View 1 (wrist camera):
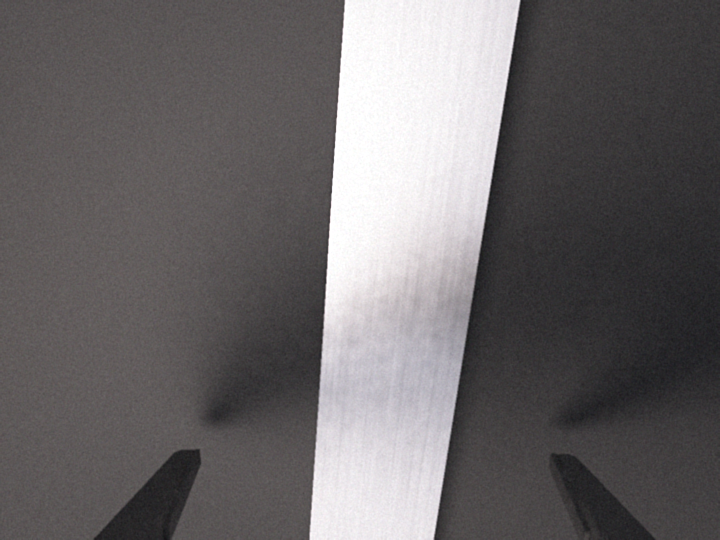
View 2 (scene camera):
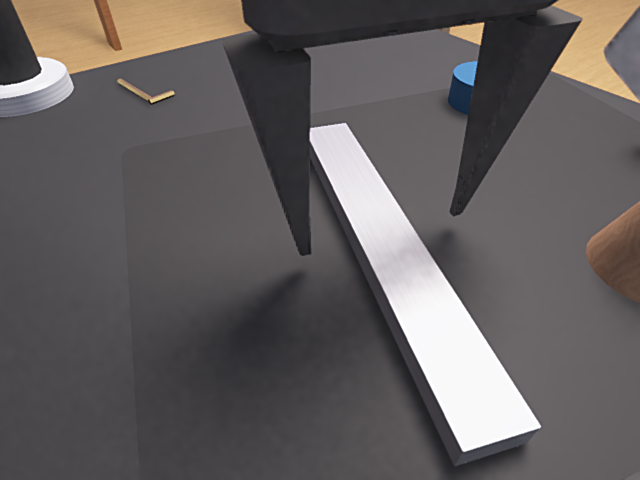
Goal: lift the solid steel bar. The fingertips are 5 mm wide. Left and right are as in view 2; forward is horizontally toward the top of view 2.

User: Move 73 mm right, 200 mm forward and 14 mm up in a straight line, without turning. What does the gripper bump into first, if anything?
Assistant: The solid steel bar
